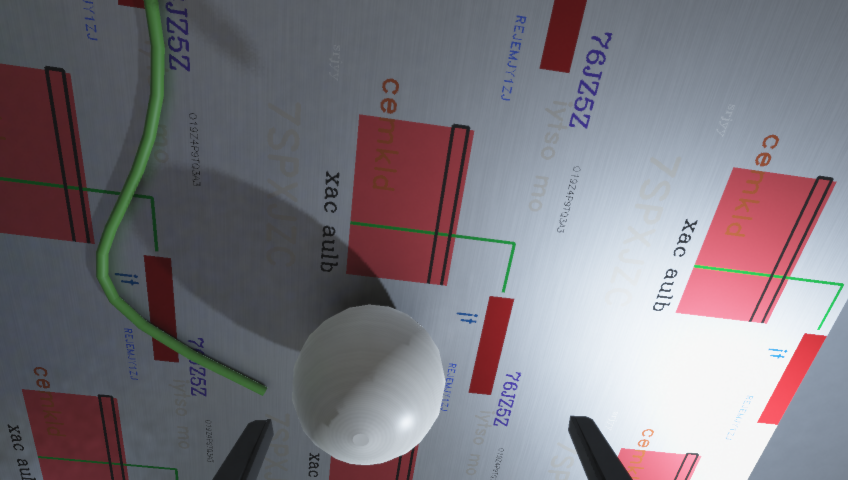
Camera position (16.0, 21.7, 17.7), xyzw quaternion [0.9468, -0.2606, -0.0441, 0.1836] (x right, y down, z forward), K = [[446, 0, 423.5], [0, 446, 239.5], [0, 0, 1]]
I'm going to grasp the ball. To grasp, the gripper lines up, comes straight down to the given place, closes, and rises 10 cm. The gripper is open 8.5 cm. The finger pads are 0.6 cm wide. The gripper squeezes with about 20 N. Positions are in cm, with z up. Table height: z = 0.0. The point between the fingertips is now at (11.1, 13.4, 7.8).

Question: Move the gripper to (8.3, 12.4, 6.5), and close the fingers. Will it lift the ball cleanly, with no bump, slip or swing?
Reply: No.

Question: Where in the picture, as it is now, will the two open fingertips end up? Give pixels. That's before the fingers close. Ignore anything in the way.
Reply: (235, 449) and (491, 446)
